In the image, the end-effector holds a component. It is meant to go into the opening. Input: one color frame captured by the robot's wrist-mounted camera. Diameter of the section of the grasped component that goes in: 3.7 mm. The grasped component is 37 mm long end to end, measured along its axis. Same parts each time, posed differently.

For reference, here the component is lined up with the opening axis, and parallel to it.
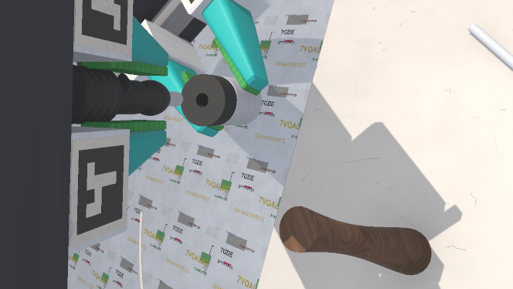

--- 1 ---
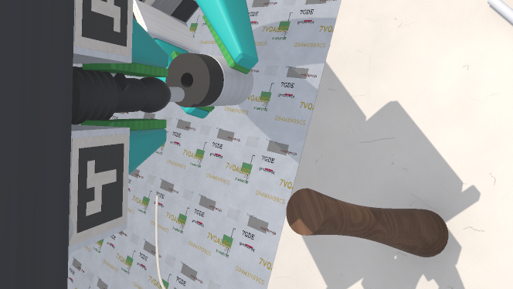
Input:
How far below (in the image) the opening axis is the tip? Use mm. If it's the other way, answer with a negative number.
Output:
+4

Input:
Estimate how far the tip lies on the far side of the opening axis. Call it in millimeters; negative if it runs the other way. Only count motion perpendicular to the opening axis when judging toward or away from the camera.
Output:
-2

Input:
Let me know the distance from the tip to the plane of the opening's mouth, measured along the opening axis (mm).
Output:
6

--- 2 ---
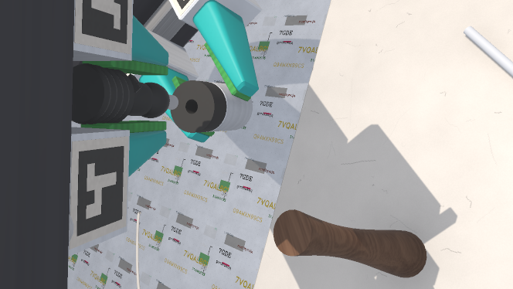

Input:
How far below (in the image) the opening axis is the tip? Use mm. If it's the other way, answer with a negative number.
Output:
-1

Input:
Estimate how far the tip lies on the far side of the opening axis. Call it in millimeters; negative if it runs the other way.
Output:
-1

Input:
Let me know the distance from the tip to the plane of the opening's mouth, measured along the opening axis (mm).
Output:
11

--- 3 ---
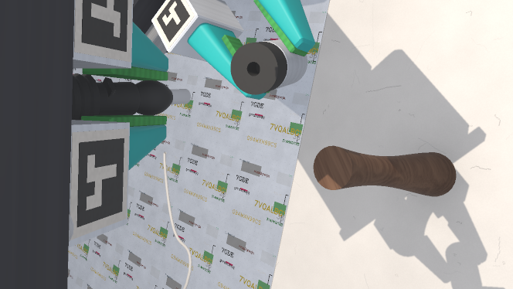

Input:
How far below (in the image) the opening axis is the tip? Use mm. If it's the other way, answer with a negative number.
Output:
+3

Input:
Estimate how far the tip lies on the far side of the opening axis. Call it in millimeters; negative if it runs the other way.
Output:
+9

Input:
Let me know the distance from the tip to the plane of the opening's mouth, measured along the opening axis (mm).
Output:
22

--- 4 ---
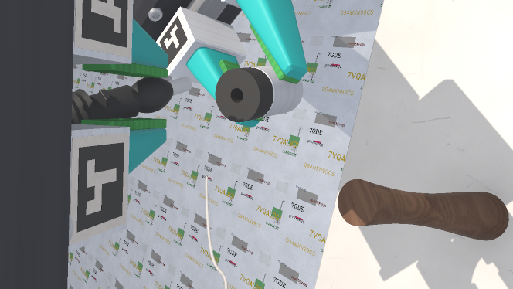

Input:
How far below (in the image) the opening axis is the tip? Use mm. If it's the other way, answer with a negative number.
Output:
-5

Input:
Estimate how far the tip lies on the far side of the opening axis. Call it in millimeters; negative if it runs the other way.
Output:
+4

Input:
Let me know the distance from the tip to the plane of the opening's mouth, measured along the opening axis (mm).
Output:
15

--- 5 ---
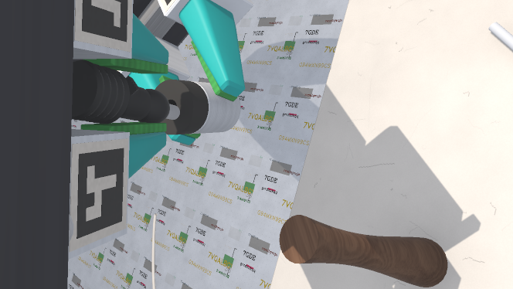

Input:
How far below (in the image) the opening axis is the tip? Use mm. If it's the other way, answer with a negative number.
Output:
+1

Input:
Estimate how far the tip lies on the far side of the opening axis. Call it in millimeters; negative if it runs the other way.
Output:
-2

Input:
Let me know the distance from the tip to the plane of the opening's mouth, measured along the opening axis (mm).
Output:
1

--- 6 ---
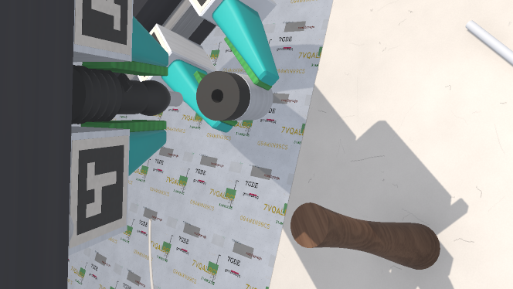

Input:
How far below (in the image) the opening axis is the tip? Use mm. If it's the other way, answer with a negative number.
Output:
+1

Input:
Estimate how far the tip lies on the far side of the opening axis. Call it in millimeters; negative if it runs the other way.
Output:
0

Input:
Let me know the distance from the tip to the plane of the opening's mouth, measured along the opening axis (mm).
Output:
20

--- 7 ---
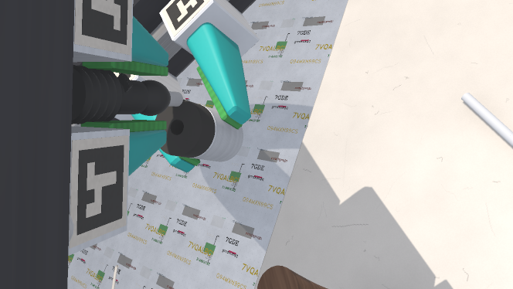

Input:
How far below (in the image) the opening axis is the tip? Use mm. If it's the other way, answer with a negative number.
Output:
-7

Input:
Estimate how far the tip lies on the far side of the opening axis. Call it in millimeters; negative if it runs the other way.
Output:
+2

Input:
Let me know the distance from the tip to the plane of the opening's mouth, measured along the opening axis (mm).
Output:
0
